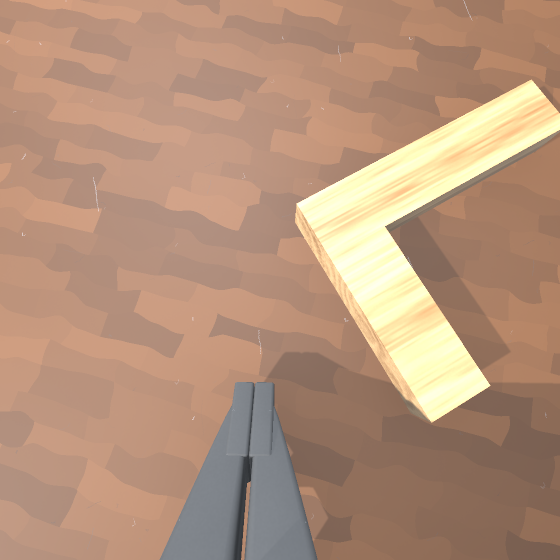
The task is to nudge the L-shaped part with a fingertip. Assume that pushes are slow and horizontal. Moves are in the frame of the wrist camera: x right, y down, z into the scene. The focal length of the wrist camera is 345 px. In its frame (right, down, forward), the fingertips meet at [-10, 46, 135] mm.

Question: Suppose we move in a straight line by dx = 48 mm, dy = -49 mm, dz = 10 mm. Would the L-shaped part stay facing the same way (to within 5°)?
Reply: Yes.

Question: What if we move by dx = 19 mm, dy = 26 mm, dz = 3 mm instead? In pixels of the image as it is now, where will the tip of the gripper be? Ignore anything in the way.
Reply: [303, 459]

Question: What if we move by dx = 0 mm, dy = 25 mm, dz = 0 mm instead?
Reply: [255, 462]
